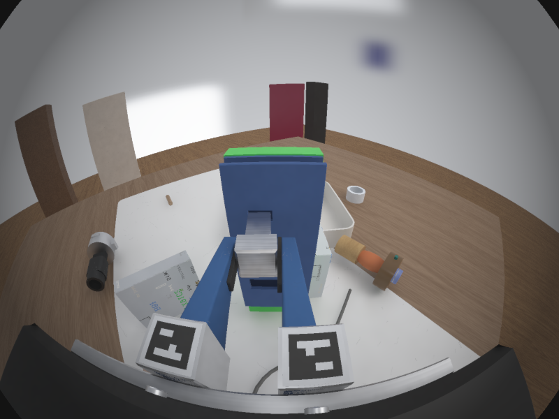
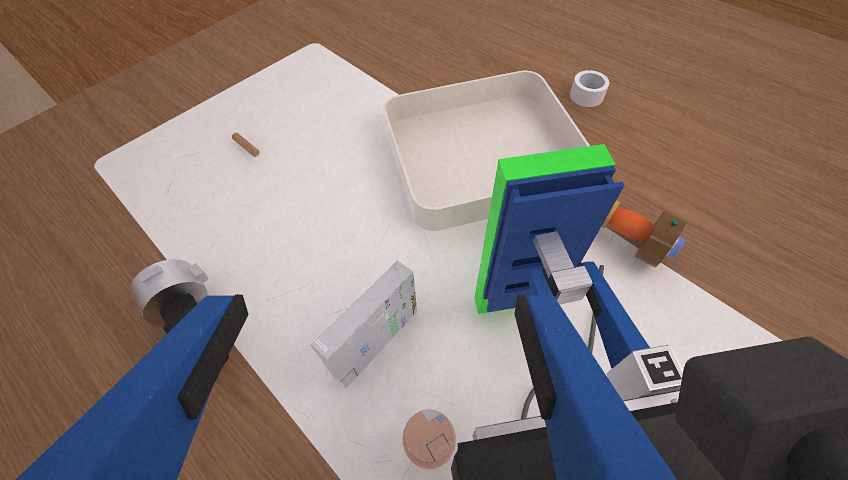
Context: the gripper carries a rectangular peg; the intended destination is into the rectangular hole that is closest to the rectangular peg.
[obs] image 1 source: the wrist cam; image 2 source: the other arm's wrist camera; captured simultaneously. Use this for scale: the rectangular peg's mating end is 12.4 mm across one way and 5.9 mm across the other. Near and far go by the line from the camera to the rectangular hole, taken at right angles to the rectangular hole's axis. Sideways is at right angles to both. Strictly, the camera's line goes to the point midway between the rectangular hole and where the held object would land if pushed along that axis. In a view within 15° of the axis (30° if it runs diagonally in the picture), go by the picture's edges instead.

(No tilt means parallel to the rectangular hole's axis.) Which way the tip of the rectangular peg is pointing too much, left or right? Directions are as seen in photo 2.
It points too much to the left.
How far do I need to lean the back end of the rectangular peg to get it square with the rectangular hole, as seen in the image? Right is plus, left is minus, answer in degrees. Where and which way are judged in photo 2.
-3°
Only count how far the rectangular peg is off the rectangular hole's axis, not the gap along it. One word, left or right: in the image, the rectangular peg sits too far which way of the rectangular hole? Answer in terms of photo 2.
right
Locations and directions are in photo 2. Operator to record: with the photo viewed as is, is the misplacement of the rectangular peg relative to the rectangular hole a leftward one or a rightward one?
Rightward
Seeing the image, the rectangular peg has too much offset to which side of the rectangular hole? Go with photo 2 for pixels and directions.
The right
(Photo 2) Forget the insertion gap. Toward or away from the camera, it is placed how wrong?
Too much toward the camera
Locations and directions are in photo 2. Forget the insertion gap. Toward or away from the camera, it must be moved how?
Away from the camera
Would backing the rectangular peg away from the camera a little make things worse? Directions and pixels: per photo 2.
No
